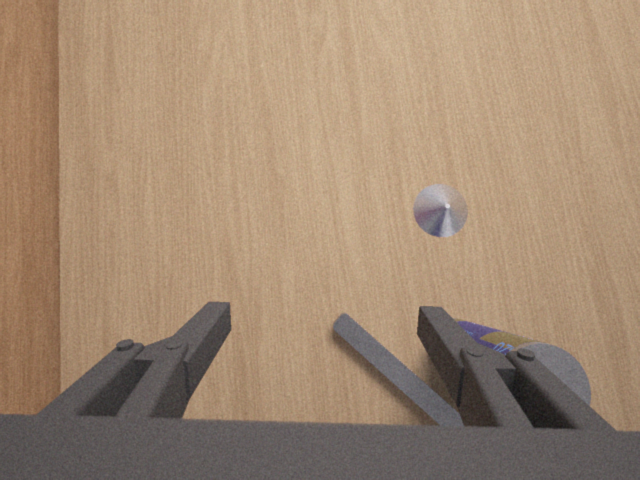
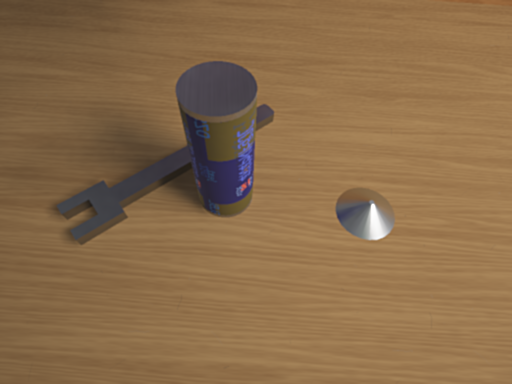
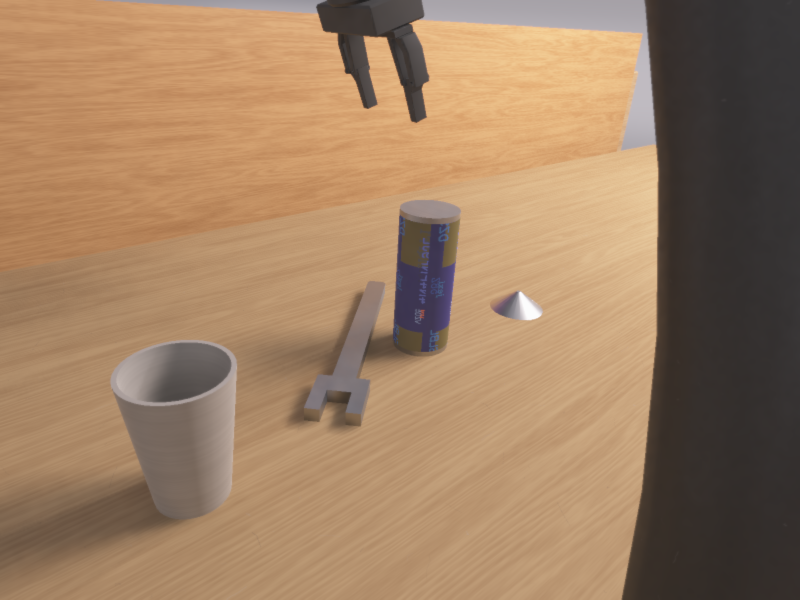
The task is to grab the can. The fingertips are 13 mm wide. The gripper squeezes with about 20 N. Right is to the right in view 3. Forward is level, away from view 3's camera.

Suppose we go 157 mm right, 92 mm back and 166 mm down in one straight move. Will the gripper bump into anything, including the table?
No
